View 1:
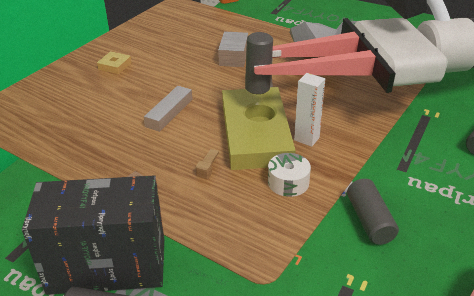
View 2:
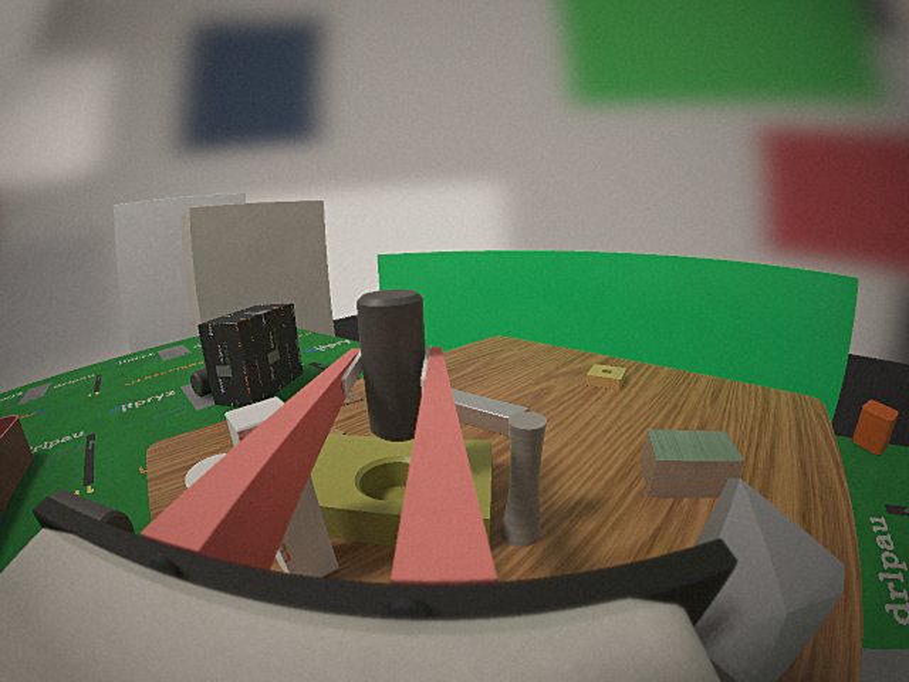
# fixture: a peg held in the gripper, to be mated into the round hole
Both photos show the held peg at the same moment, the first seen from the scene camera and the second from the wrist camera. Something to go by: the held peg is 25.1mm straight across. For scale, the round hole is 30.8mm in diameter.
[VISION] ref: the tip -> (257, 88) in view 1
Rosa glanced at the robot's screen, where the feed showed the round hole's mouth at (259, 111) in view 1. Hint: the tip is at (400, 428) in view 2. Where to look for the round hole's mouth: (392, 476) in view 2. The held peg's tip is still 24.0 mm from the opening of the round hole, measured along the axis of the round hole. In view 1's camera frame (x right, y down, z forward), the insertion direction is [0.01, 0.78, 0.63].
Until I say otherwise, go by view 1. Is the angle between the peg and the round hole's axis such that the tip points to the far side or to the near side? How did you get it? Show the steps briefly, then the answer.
If it were straight, the peg would be seen about 57° from end-on
It's seen about 59° from end-on
Its upper end leans 59 - 57 = 2° to the far side, so its tip points to the near side
So: near side
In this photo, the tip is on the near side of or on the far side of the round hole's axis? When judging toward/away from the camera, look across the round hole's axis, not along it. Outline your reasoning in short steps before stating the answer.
View 1: tip at (257, 88), round hole at (259, 111)
View 2: tip at (400, 428), round hole at (392, 476)
Let g be the gap along the axis, d the offset away from view 1's camera, and s the offset to the right in view 1
s ≈ -2.8 mm
In view 1 it looks 22.7 mm out along the axis: 0.82 g + 0.58 d = 22.7
In view 2 it looks 6.1 mm across the axis (right is positive): 0.9 d - 0.45 s = 6.1
Solving: g = 23.9 mm, d = 5.4 mm
So: far side
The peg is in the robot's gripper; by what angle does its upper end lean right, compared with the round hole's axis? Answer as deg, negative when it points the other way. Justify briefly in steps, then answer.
Tip at (257, 88)
50 mm back along its center line: (259, 43)
If it were straight, that would be at (257, 44)
The difference has a component of 1.8 px right
At about 1.05 px/mm, that's 1.8 / 1.05 = 1.7 mm
Its upper end leans asin(1.7 / 50) = 2° that way, so its tip points left
So: 2
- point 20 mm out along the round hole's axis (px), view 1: (260, 95)
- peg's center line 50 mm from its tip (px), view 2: (390, 312)
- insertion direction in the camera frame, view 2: [0.04, 0.97, 0.26]
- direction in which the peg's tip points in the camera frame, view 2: [0.02, 0.95, 0.30]
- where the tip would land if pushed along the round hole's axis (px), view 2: (405, 474)
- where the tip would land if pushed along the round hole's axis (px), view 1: (257, 108)
